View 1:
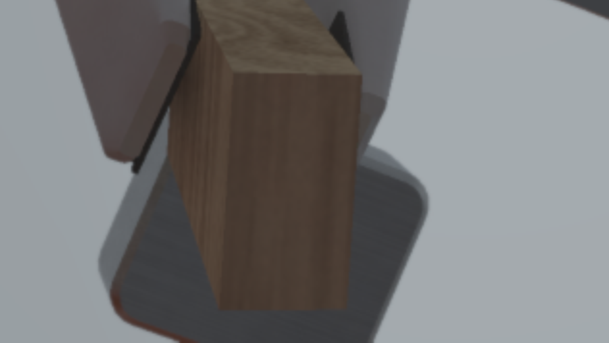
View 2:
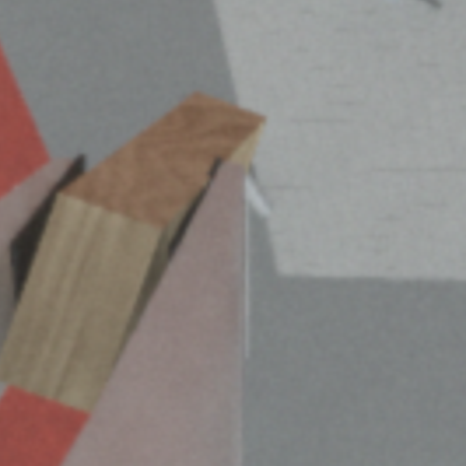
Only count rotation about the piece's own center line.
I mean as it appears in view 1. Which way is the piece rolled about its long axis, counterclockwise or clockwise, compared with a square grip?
Counterclockwise

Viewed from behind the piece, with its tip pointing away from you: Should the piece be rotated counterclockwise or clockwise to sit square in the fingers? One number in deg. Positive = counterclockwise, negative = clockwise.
19

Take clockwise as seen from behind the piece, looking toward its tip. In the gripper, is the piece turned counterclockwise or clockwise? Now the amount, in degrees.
Clockwise, 19 degrees
